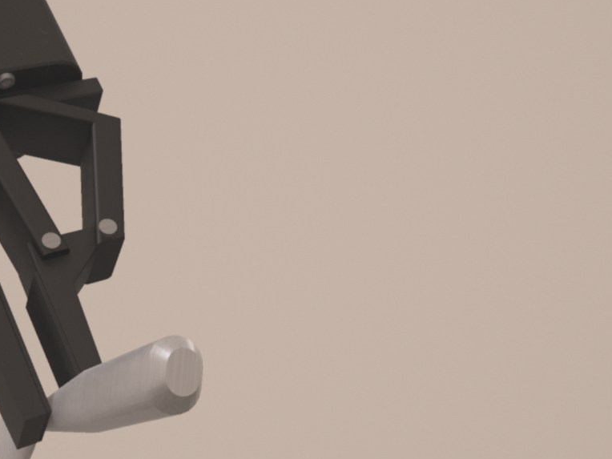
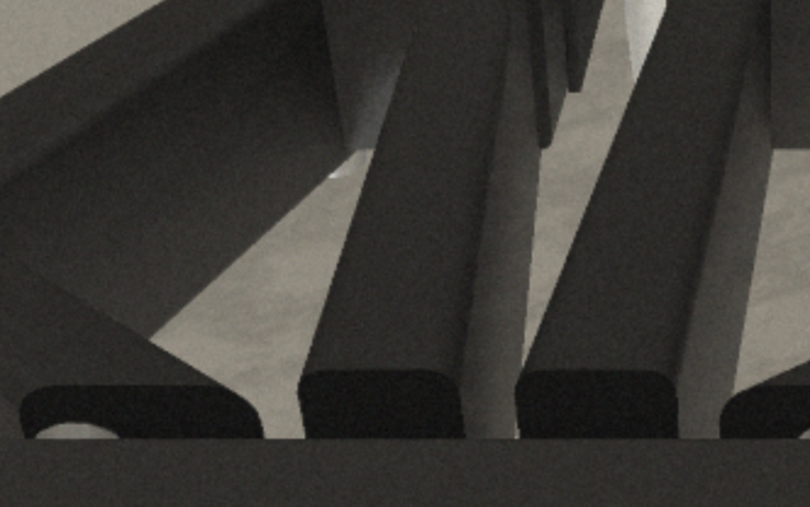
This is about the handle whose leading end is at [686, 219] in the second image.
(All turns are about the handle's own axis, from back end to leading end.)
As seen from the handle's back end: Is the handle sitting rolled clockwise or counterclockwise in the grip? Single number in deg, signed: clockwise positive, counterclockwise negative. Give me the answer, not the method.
-24
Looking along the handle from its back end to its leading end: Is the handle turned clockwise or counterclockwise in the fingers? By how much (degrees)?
Counterclockwise, 24°
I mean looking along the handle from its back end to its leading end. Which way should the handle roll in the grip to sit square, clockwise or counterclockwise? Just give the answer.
Clockwise
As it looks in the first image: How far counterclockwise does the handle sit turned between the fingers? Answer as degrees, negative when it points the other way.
-24
